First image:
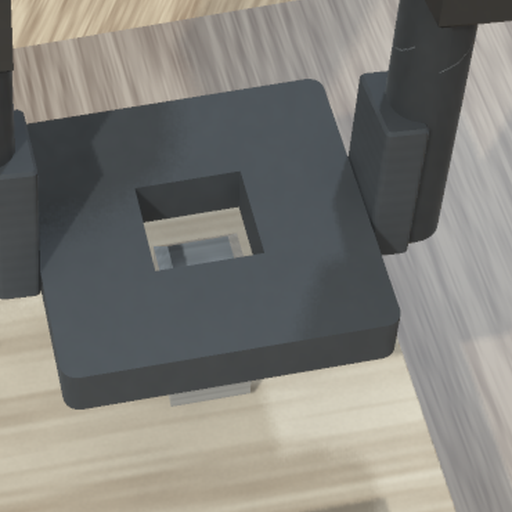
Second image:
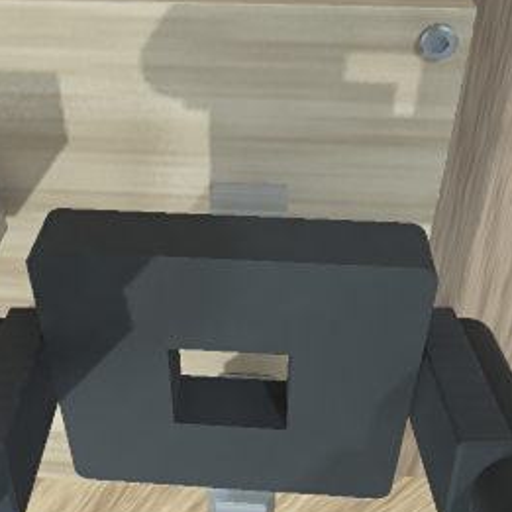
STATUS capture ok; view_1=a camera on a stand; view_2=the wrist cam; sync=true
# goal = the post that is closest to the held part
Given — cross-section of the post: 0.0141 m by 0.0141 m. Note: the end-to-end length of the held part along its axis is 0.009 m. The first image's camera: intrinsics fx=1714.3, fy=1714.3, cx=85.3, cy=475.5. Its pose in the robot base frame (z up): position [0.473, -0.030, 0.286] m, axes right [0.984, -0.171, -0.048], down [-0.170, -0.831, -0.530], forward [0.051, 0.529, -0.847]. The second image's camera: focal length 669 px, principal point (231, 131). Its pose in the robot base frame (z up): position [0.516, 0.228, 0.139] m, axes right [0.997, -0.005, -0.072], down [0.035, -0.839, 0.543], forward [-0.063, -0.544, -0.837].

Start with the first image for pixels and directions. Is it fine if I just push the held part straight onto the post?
Yes. It's lined up and straight, so guide it straight on.
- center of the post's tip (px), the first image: (204, 264)
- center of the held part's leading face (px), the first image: (198, 255)
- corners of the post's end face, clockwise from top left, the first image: (167, 246), (227, 236), (241, 283), (179, 293)
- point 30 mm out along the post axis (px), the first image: (206, 136)
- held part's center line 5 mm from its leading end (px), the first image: (198, 235)
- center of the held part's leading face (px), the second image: (233, 342)
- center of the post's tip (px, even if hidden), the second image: (241, 328)
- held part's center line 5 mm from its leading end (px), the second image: (231, 369)
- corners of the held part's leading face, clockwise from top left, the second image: (43, 205), (429, 221), (382, 449), (89, 431)
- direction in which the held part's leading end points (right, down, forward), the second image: [0.07, -0.54, 0.84]
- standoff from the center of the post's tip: 3 mm
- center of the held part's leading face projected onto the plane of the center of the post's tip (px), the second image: (234, 328)
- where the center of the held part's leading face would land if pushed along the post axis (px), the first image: (198, 266)

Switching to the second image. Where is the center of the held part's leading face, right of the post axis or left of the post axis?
left

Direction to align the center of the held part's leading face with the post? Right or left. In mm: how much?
1 mm right
